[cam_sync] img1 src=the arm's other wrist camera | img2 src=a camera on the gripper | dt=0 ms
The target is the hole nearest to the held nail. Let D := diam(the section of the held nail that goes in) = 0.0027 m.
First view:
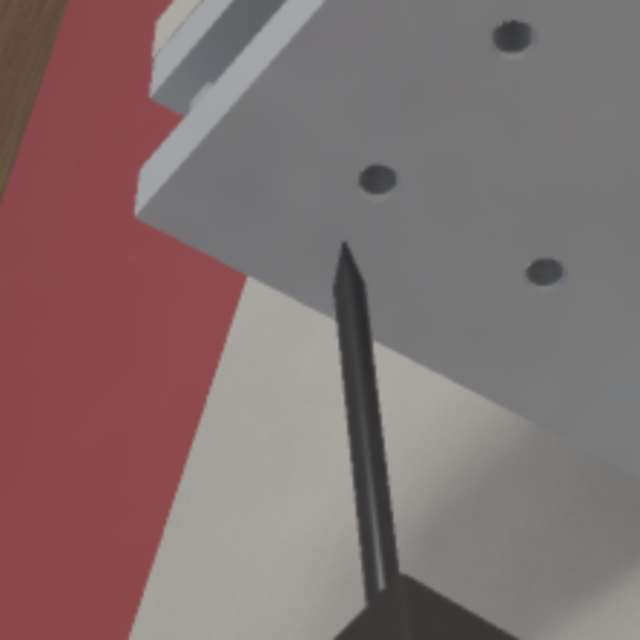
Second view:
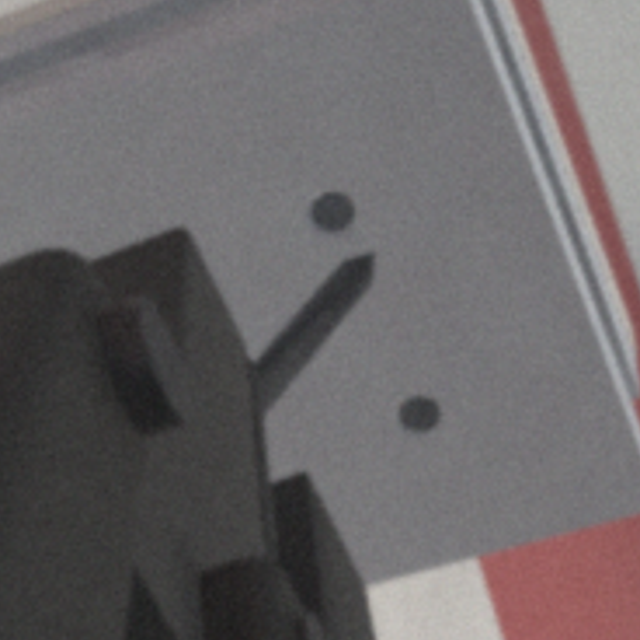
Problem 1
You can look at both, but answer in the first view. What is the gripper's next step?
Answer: Tilt the held nail's back end 4 degrees to the left and 17 degrees toward the viewer, pivoting on its tip. Shift the held nail 3.0 mm to the right and 2.0 mm away from the viewer. Then guide it straight in.

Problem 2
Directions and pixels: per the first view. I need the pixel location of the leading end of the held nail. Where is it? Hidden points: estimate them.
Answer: (344, 242)

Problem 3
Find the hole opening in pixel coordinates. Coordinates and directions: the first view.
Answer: (377, 182)

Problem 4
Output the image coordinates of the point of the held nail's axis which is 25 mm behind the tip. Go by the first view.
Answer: (378, 547)

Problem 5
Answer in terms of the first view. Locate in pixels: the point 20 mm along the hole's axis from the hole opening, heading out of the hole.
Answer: (386, 355)

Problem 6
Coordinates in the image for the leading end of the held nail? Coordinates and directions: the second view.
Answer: (372, 255)

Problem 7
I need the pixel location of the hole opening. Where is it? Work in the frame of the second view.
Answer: (332, 214)

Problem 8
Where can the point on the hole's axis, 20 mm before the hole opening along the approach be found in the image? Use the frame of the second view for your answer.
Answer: (319, 349)

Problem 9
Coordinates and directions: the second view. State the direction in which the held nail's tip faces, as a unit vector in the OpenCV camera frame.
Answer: [0.41, -0.37, 0.83]

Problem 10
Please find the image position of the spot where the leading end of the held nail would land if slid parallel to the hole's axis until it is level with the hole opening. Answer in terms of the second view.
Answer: (375, 196)

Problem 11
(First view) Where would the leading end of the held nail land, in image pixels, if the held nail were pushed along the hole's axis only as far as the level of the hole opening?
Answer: (342, 166)

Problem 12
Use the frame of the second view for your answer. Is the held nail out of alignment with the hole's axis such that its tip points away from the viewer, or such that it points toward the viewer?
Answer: away
